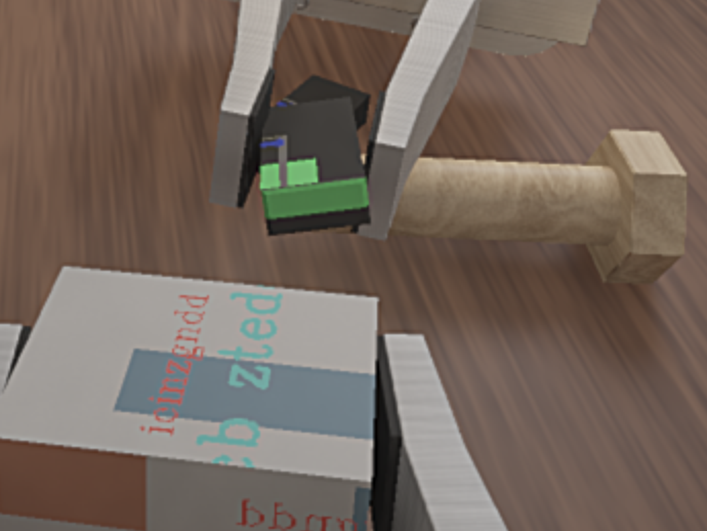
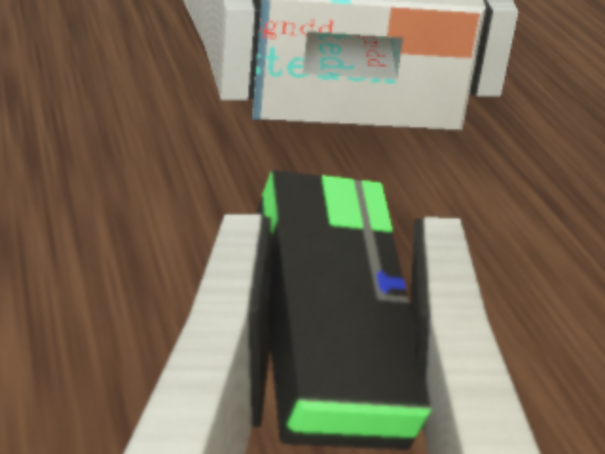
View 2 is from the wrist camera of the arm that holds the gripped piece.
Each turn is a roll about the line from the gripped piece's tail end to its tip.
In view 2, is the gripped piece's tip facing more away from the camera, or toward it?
away
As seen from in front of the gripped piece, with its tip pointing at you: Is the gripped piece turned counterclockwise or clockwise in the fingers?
counterclockwise
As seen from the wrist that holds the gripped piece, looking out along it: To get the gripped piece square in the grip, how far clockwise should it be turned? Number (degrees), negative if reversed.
-17
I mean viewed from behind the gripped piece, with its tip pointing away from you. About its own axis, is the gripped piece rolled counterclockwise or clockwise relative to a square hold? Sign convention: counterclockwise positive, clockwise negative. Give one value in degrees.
-17
